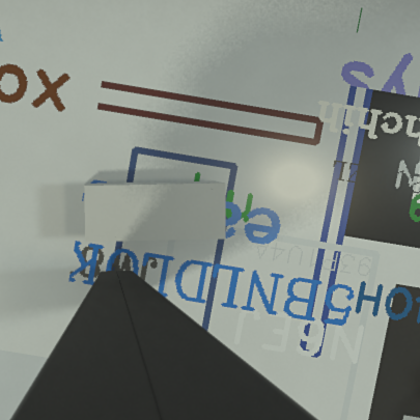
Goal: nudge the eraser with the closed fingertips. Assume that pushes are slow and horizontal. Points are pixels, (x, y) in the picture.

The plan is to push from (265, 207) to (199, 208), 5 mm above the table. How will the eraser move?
It slides along with almost no turn.
